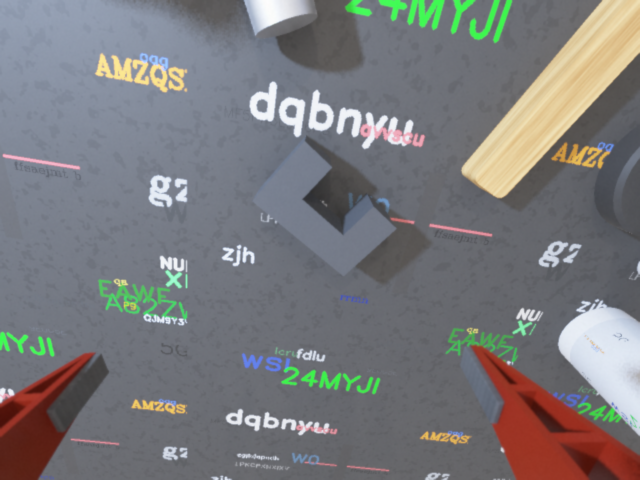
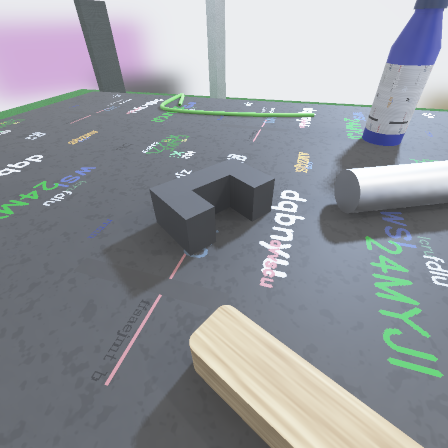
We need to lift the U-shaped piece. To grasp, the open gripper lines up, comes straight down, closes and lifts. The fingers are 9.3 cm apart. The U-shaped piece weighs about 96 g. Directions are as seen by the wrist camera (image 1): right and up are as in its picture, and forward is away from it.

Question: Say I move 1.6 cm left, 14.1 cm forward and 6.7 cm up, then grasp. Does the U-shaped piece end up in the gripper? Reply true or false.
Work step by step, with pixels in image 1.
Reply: Open fingertips: [219, 190] and [350, 188]
Their height above the table: 1.3 cm
Way in: clear.
The fingers overlap it by 1.9 cm from their tips.
Width at the pads: 3.8 cm
Once gripped, the pads press on it about 20° from head-on.
Weight: about 96 g
Center of mass: [321, 211], 2.9 cm horizontally from the middle of where it's gripped
The pads can hold that.
Answer: true

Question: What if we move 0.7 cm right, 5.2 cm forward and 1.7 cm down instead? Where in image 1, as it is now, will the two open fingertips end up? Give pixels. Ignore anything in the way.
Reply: [204, 355] and [422, 350]

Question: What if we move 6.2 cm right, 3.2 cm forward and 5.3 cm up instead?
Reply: [336, 183] and [591, 178]

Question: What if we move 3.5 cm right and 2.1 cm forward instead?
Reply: [254, 337] and [538, 332]

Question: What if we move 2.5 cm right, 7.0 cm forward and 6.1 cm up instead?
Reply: [255, 180] and [448, 177]

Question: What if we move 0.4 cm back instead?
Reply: [95, 368] and [468, 361]
